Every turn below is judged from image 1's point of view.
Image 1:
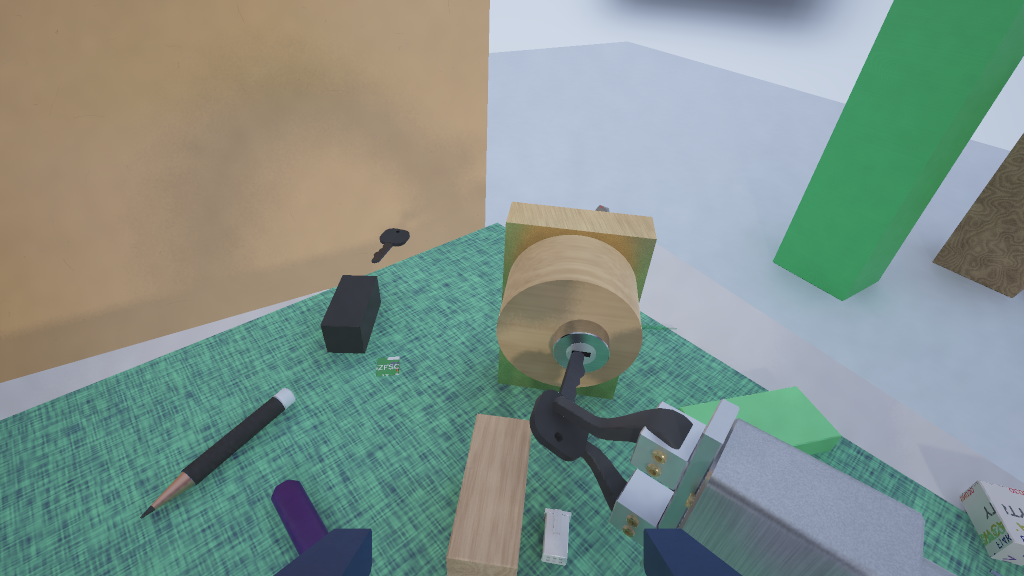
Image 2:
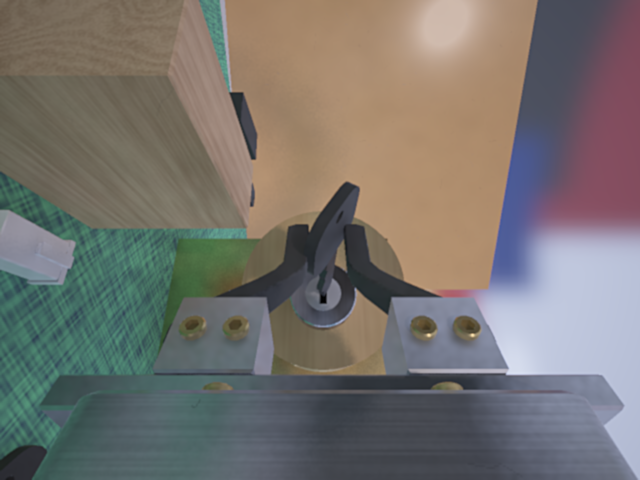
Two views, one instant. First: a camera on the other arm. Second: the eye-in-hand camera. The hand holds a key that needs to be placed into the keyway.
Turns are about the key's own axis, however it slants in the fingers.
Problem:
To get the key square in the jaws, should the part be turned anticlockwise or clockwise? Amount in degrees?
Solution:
anticlockwise, 31°
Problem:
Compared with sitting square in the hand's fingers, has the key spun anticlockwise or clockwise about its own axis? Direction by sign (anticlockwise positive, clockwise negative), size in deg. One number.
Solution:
-31
